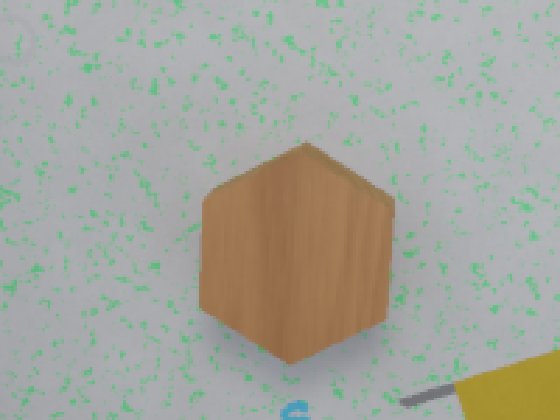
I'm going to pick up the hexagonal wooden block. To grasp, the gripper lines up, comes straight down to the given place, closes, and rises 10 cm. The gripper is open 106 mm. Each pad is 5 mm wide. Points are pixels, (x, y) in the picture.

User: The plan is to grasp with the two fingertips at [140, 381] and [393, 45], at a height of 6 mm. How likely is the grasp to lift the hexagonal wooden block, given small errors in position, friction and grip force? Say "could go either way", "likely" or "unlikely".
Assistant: likely
